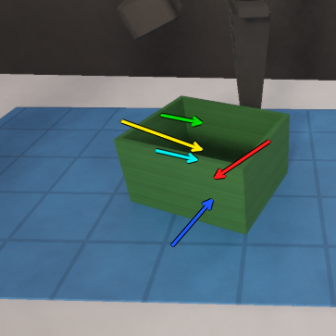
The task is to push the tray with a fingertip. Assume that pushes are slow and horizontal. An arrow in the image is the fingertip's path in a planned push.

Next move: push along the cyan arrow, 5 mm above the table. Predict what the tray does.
It slides, and turns clockwise by about 10° (seen from above).
